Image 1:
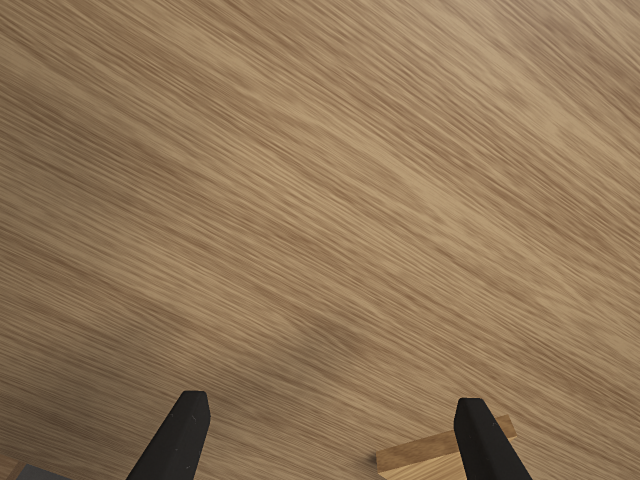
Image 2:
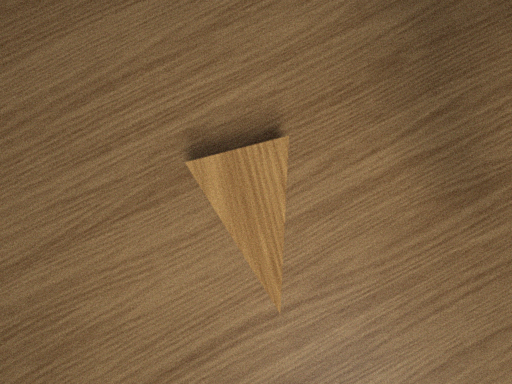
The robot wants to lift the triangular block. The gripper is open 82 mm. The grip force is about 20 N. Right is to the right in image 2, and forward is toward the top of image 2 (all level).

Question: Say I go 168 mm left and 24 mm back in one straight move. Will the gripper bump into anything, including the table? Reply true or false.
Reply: false
